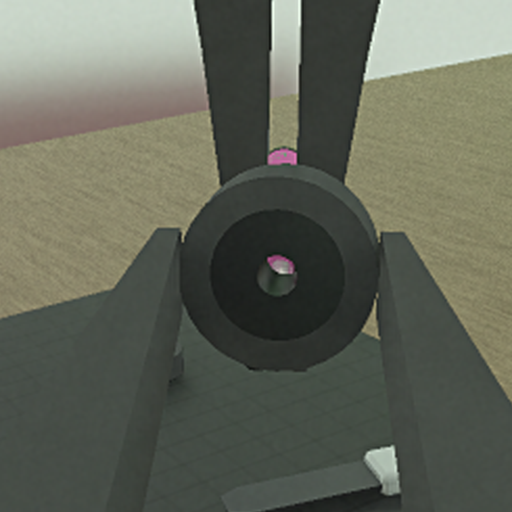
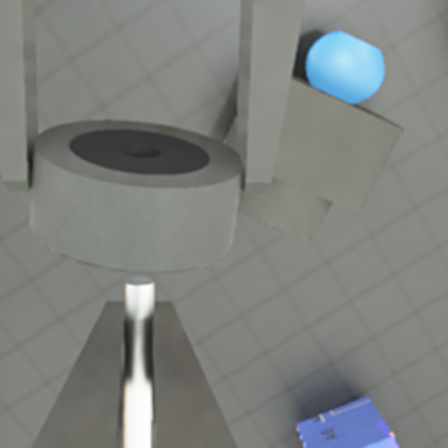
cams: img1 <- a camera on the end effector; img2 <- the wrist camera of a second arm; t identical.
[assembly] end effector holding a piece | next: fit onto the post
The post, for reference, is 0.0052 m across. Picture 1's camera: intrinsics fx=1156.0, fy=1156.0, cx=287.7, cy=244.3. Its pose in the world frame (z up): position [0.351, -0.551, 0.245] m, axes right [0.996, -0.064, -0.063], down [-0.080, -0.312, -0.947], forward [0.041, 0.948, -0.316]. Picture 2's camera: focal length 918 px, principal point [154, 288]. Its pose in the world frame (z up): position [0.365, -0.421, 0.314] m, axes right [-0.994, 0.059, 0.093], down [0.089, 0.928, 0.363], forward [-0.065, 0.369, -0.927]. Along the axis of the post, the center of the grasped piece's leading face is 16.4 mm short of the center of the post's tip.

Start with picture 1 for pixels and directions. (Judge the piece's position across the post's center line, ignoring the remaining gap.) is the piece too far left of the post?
no

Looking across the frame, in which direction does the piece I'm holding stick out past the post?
To the right.

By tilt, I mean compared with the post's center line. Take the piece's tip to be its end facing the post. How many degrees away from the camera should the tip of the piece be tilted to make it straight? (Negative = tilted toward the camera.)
-6.8°

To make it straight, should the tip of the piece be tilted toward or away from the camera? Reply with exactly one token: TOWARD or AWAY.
TOWARD

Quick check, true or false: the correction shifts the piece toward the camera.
False

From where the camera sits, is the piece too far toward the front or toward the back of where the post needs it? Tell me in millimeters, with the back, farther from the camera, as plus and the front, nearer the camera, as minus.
-25.7 mm

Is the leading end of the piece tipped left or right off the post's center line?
Right
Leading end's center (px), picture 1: [285, 255]
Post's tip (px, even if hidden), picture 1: [277, 357]
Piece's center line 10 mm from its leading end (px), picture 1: [279, 271]
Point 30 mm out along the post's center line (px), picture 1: [274, 442]
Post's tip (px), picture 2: [139, 281]
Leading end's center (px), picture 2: [131, 232]
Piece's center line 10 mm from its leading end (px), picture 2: [138, 167]
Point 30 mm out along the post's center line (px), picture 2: [140, 112]
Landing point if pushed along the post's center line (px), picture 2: [130, 336]
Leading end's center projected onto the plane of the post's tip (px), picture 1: [286, 221]

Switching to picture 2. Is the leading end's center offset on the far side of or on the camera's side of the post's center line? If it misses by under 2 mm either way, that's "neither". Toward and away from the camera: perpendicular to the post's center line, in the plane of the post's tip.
Camera's side

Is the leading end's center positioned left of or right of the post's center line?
Left

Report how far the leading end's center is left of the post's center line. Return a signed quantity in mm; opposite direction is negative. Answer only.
+1.3
